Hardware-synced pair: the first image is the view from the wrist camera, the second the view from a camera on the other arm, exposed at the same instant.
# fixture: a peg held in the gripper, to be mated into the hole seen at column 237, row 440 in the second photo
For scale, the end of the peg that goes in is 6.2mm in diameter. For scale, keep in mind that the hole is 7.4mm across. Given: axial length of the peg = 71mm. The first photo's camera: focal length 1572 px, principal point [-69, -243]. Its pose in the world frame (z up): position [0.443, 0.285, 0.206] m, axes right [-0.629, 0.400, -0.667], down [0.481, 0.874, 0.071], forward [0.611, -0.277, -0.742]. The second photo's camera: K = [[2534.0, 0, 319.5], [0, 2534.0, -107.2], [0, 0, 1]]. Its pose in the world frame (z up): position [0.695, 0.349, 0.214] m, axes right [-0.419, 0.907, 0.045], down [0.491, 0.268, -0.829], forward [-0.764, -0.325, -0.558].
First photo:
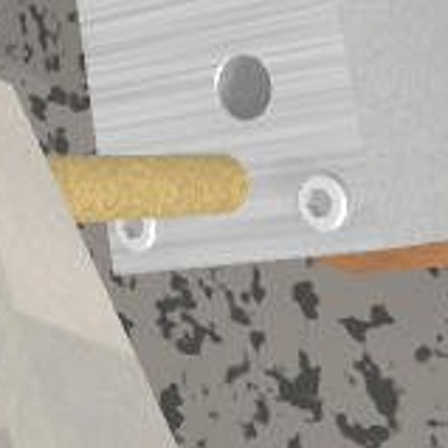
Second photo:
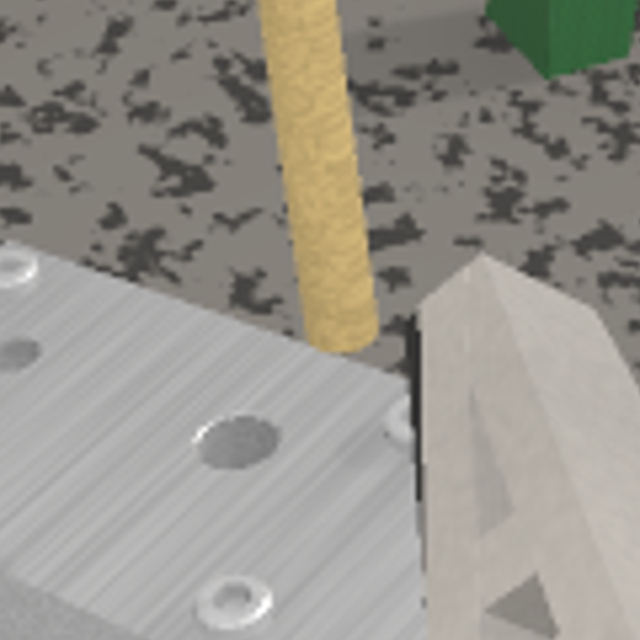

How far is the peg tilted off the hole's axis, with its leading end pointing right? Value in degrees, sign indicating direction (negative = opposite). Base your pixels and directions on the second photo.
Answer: -1
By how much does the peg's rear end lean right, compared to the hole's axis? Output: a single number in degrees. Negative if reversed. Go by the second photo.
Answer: +1
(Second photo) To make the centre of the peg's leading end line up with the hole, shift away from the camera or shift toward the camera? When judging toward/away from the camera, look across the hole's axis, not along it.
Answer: Away
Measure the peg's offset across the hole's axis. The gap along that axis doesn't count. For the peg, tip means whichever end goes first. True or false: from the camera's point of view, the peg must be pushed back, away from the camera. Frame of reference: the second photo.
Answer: True
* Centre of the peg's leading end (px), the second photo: [342, 335]
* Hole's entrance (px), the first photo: [242, 87]
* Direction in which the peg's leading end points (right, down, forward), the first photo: [0.68, 0.17, 0.71]
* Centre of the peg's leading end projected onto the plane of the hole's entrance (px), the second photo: [361, 451]
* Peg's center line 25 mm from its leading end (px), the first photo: [82, 189]
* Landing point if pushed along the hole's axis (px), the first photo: [288, 177]
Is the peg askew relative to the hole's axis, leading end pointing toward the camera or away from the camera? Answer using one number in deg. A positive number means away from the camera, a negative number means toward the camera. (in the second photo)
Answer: -2
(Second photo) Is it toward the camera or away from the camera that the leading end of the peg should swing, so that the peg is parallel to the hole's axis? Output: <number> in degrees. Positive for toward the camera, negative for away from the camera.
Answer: -2
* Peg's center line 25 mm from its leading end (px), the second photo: [307, 76]
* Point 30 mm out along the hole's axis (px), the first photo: [77, 88]
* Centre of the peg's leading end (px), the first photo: [224, 182]
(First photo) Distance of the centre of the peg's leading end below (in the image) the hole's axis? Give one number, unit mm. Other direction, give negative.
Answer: +10.3
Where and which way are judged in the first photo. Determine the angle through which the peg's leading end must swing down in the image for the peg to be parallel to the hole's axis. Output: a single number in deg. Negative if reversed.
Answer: -1
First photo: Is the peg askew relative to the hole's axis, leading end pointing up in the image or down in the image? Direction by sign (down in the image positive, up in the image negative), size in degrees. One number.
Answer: +1
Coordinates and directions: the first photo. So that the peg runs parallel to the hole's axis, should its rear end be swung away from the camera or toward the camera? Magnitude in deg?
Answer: Away, 2°
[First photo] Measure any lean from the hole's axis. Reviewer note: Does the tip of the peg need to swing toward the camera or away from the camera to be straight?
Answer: The tip needs to swing 2° toward the camera.
